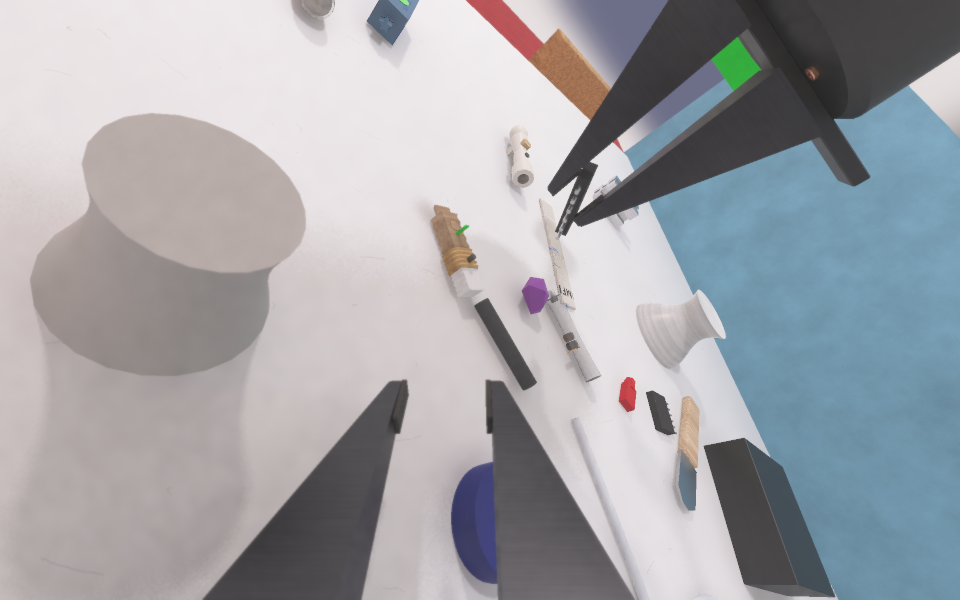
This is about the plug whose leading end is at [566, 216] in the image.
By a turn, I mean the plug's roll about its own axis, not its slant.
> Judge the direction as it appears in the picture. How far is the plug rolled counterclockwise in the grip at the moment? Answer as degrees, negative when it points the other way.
28.7
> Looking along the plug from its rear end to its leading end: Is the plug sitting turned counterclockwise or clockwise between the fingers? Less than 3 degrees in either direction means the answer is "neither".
Clockwise
